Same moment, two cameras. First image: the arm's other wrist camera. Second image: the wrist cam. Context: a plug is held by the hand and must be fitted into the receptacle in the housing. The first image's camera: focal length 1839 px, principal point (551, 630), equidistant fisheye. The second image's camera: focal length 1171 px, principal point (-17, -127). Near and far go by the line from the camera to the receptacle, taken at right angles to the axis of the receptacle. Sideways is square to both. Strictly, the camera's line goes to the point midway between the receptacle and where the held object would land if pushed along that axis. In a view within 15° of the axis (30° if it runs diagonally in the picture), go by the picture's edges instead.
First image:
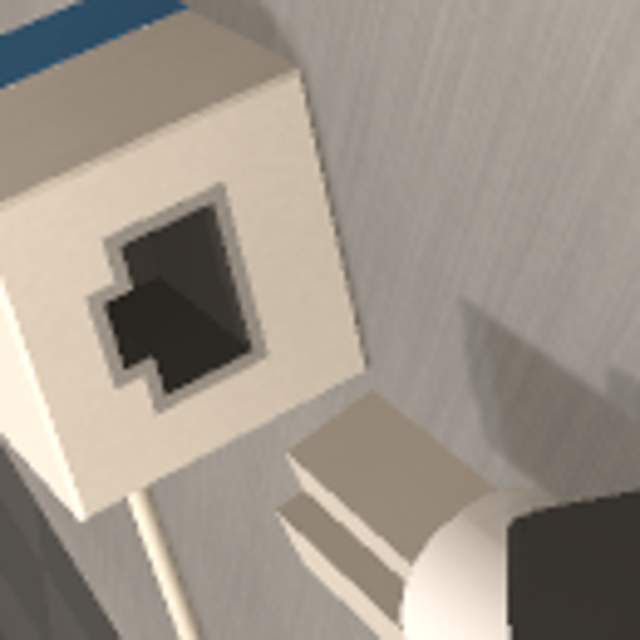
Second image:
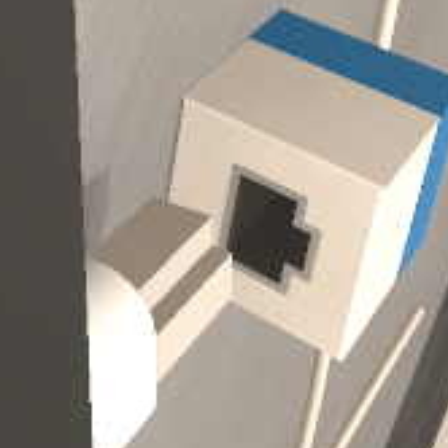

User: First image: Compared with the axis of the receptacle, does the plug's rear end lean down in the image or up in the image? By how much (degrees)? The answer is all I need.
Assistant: 0.9 deg down
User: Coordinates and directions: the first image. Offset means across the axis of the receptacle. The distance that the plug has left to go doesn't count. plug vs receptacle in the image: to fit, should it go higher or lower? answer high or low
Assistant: high
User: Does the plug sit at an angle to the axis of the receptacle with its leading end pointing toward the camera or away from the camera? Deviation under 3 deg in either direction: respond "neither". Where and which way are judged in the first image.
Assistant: neither
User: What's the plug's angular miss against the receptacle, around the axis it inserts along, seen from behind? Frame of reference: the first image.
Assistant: 10.3 degrees counterclockwise
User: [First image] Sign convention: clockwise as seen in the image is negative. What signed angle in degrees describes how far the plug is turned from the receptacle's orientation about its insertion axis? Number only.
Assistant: 10.3
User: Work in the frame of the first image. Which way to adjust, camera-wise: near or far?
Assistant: Near.
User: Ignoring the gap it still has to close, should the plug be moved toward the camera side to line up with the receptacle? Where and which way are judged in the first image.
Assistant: Yes
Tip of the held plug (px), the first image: (357, 483)
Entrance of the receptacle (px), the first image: (188, 300)
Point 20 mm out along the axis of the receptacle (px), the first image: (341, 422)
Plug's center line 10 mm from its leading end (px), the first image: (447, 561)
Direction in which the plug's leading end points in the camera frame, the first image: [-0.60, -0.51, 0.62]
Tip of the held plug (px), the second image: (183, 255)
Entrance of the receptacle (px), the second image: (260, 229)
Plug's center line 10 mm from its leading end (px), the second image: (131, 308)
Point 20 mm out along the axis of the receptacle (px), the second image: (171, 330)
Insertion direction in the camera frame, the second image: [0.62, -0.29, 0.73]
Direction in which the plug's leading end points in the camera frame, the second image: [0.61, -0.26, 0.74]
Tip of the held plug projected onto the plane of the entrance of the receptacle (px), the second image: (258, 174)
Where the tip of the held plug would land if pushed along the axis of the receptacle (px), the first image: (229, 376)
